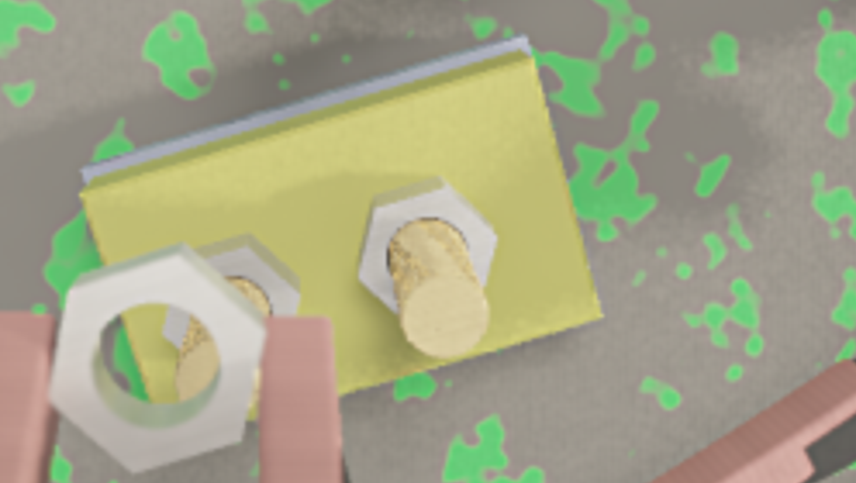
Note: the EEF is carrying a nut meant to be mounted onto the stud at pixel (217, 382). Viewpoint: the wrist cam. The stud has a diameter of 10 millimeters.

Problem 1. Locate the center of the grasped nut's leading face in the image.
(161, 345)
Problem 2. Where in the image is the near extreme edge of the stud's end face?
(227, 343)
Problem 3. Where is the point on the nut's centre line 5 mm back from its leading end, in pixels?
(158, 357)
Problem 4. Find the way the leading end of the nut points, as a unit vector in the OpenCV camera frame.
[0.00, -0.07, 1.00]
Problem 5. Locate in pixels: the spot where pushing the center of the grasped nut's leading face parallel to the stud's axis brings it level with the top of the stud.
(193, 251)
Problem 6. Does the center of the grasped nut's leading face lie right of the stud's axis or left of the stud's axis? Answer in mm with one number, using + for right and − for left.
-6
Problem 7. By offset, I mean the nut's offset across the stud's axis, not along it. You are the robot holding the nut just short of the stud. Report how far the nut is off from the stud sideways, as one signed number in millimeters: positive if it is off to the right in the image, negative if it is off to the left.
-6 mm
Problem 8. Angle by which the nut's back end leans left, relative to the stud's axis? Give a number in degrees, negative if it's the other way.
-1.2
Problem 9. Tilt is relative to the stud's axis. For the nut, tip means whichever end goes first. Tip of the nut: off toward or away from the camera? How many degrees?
Away, 6.6°
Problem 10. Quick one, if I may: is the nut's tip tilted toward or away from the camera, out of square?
Away
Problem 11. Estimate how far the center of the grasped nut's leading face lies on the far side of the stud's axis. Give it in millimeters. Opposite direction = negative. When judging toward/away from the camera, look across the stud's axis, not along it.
-14
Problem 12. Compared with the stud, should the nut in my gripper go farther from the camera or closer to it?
It should go farther from the camera.
